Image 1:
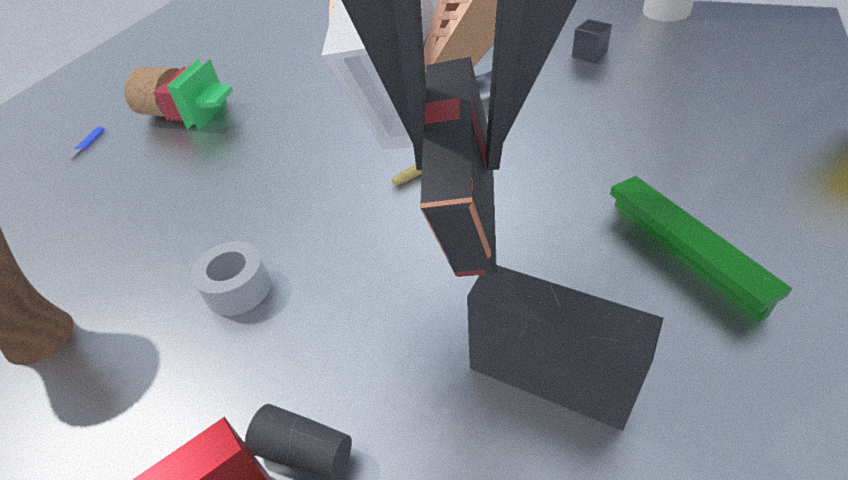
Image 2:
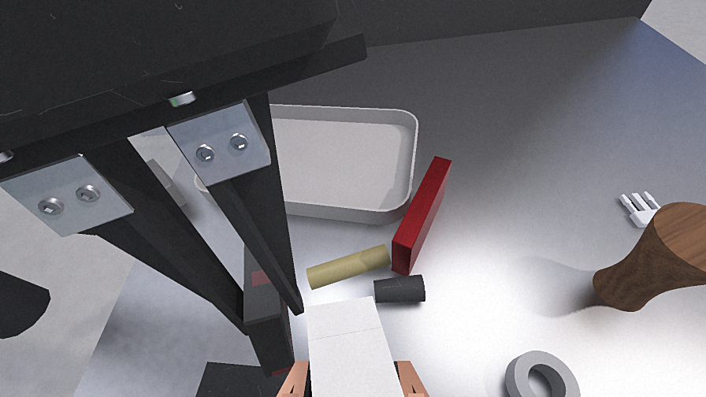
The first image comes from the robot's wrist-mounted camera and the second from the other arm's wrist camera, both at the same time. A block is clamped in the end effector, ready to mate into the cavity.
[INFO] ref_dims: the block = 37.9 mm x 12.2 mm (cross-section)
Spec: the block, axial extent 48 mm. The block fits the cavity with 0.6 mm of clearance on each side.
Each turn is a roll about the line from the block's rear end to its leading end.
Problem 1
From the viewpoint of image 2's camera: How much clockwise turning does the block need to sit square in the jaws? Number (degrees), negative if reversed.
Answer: -12
